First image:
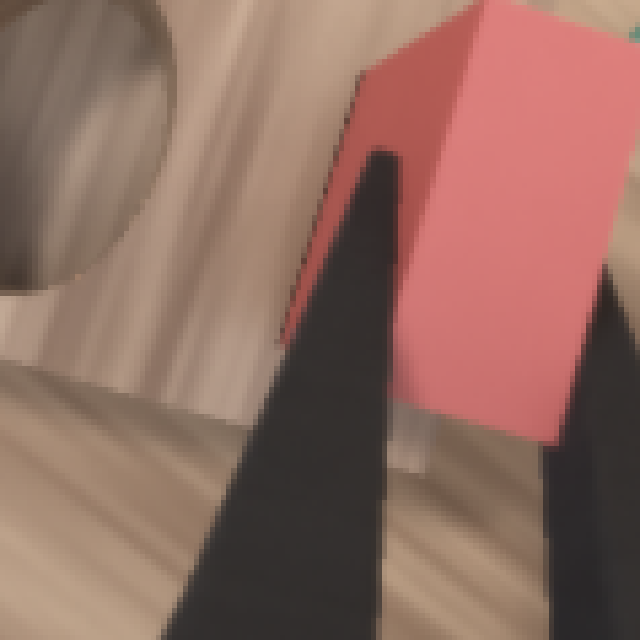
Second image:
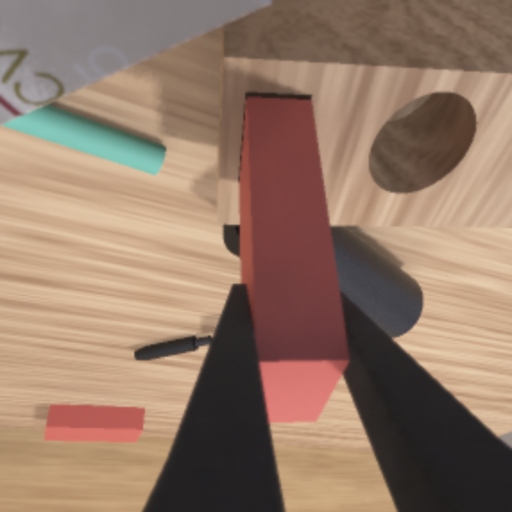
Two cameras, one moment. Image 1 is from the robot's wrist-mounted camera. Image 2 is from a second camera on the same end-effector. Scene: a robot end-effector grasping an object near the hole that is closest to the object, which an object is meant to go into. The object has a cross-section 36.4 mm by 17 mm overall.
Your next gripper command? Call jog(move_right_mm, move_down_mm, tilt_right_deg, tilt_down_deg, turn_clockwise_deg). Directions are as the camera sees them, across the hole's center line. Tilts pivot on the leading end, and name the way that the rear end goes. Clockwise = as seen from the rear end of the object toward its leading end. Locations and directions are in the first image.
jog(0.0, -0.1, 0, 0, 0)
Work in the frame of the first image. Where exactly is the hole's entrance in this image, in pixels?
(382, 223)
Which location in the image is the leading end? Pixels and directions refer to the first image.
(384, 224)
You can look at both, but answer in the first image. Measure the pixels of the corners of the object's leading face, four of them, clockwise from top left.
(364, 71), (484, 110), (406, 381), (279, 345)
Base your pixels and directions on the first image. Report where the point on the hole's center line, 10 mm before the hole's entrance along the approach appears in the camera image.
(396, 222)
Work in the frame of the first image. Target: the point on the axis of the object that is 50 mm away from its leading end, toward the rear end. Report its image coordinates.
(470, 218)
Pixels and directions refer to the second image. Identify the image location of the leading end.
(272, 147)
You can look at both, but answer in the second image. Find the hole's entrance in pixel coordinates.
(272, 142)
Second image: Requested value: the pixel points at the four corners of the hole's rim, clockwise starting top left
(245, 91), (312, 94), (293, 184), (238, 183)
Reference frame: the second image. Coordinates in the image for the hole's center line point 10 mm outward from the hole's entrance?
(274, 168)
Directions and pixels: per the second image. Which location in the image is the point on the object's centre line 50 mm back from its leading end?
(283, 305)
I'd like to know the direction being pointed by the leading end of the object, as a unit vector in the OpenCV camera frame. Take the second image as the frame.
[-0.07, -0.78, 0.62]
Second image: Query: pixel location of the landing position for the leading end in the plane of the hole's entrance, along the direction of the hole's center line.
(272, 142)
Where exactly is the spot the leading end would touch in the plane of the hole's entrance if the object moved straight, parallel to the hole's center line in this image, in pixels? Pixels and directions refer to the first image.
(382, 224)
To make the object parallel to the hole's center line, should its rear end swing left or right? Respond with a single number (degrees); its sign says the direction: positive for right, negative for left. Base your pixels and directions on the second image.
0
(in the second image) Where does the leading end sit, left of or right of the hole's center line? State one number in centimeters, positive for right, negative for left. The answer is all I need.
0.0
